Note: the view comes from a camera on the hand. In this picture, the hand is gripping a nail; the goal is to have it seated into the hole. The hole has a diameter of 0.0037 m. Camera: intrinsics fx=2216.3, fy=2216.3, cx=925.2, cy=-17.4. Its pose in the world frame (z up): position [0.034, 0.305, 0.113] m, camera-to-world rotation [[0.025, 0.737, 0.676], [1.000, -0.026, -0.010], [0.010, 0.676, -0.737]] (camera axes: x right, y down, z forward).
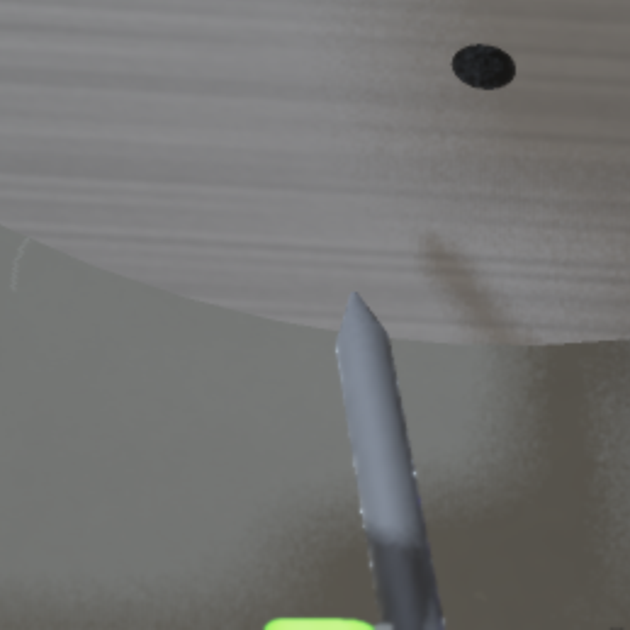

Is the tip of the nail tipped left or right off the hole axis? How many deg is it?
14° left
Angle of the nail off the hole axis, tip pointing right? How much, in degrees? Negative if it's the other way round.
-14
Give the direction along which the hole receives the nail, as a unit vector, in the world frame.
[0.00, 0.00, -1.00]
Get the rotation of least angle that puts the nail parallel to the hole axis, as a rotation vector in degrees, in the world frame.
[18, 9, 0]
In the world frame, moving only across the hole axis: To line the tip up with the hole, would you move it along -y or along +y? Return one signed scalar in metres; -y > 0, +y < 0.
-0.0044
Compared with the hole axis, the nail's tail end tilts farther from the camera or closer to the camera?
closer
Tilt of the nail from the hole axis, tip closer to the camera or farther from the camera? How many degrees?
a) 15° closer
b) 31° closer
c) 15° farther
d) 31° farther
c
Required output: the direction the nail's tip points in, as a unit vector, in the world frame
[0.16, -0.31, -0.94]
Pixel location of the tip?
(354, 294)
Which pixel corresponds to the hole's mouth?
(483, 67)
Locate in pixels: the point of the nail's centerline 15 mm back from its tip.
(388, 492)
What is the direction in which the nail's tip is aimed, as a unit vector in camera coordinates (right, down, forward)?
[-0.32, -0.51, 0.80]
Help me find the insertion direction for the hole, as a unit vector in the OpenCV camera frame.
[-0.01, -0.68, 0.74]
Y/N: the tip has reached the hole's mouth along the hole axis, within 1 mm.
no
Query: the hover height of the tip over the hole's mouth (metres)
0.0173
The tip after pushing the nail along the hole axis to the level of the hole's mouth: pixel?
(407, 62)
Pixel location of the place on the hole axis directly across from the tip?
(439, 298)
